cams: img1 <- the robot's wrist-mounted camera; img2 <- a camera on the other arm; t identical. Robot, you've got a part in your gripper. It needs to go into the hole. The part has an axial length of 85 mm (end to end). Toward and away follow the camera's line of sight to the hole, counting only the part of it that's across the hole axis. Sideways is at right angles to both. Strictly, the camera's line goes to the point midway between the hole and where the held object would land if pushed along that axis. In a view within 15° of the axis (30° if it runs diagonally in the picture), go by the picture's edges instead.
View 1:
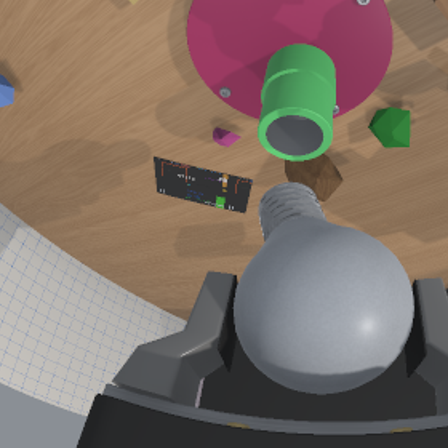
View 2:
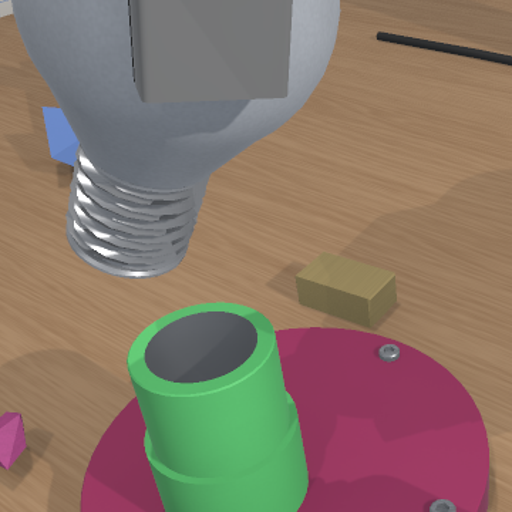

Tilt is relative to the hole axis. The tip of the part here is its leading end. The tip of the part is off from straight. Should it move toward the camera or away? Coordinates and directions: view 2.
toward

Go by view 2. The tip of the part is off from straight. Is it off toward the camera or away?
away

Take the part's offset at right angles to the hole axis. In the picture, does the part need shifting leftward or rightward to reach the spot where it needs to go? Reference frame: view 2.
It needs shifting rightward.

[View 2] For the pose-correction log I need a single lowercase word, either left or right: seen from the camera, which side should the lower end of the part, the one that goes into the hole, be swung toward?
right

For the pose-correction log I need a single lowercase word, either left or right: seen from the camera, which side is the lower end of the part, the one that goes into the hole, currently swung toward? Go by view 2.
left

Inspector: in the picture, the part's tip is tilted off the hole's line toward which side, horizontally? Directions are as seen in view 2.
Left
